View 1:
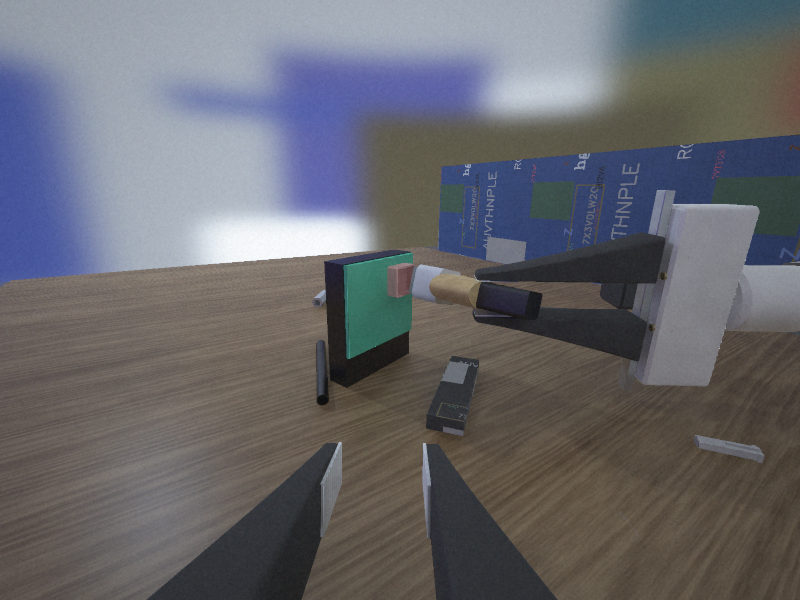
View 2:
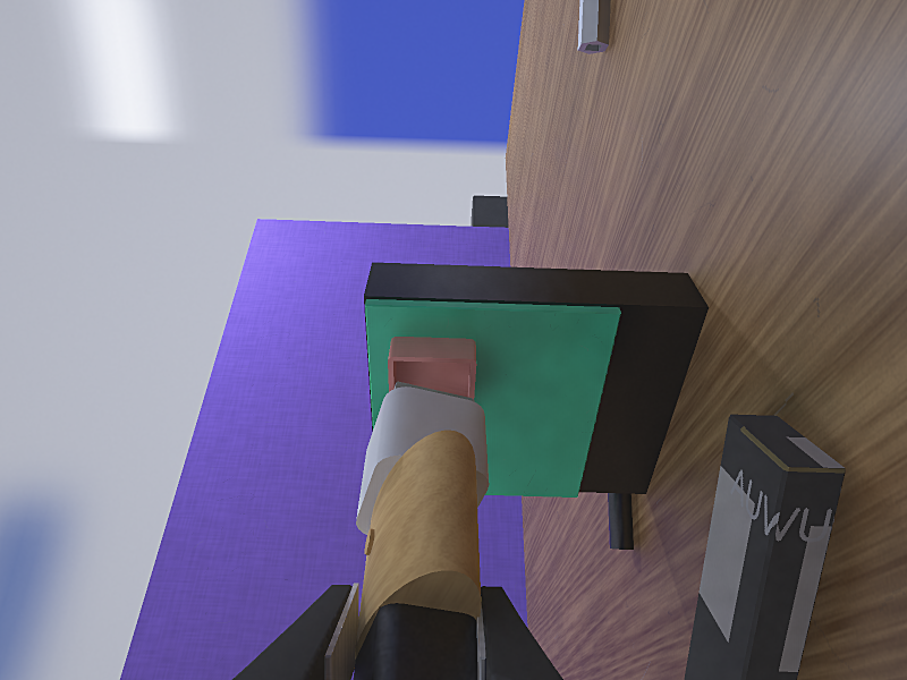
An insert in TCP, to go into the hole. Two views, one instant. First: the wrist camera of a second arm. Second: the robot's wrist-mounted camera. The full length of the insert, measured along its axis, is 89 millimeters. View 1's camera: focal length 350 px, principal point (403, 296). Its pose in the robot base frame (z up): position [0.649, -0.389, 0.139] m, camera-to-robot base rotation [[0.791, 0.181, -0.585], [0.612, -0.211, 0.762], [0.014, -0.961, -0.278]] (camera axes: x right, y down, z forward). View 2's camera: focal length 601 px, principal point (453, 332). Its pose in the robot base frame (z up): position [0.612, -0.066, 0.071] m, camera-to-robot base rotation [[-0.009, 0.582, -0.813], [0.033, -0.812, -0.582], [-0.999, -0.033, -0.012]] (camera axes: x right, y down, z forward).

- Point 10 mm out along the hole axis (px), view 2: (430, 416)
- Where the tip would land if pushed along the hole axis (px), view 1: (407, 278)
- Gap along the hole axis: 11.1 mm
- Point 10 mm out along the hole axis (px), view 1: (416, 282)
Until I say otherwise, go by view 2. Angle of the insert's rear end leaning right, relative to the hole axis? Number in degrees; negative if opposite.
1
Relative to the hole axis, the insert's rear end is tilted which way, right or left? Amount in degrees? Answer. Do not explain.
1 degree right
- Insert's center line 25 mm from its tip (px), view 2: (420, 495)
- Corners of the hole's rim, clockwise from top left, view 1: (397, 269), (414, 265), (413, 290), (397, 296)
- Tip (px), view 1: (418, 280)
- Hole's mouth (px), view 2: (431, 391)
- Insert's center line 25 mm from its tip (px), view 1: (445, 286)
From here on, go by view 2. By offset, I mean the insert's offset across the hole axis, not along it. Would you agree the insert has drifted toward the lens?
Yes
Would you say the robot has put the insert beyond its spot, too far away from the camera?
No
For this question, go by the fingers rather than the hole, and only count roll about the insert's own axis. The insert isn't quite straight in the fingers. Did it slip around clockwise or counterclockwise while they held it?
It slipped around clockwise, 17 degrees.
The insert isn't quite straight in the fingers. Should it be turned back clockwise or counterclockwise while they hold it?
It should be turned back counterclockwise, 17 degrees.
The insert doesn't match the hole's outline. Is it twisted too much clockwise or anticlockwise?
clockwise
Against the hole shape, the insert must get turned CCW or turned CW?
CCW
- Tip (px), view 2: (424, 415)
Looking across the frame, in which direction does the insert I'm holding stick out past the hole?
To the left.
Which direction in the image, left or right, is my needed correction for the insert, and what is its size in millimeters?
Right, 1.4 mm
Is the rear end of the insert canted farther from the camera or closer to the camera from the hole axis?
Farther
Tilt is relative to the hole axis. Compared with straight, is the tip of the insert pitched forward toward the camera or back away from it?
The tip is pitched forward toward the camera.
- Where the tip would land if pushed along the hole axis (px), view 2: (426, 387)
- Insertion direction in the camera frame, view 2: [0.01, -0.58, 0.81]
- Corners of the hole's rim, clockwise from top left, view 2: (393, 360), (471, 363), (467, 420), (394, 417)
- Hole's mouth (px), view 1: (405, 280)
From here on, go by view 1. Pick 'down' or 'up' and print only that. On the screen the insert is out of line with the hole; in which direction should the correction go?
down
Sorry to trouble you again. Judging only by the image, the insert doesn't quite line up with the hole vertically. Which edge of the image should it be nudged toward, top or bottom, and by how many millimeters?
Bottom, 1.7 mm
